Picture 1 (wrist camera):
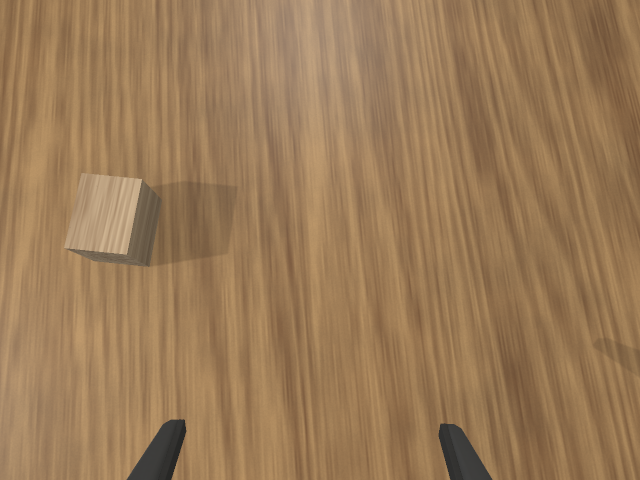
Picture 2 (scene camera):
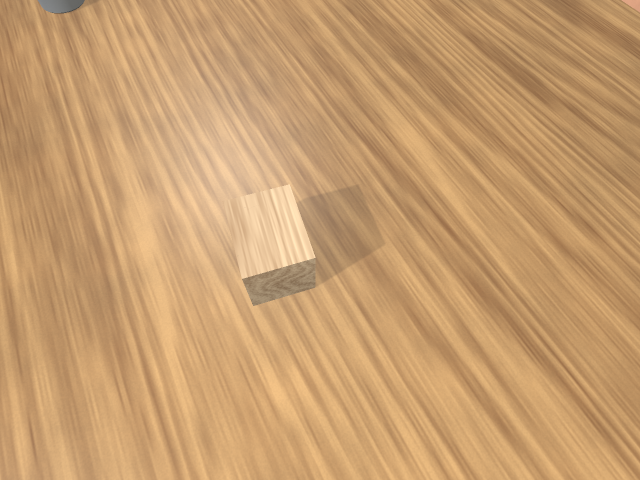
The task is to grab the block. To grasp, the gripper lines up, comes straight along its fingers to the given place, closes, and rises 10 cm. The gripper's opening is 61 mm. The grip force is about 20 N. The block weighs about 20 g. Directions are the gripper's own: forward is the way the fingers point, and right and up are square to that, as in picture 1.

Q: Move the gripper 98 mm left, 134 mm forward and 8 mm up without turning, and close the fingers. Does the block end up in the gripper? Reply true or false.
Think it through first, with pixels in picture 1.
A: Open fingertips: (49, 189) and (177, 192)
Their height above the table: 26 mm
Way in: clear.
The fingers overlap it by 9 mm from their tips.
Width at the pads: 29 mm
Once gripped, the pads press on it about 5° from head-on.
Weight: about 20 g
Center of mass: (116, 222)
The pads can hold that.
Answer: true

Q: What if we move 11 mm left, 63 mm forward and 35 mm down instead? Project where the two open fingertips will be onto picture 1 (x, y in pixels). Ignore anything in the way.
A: (208, 361) and (364, 363)
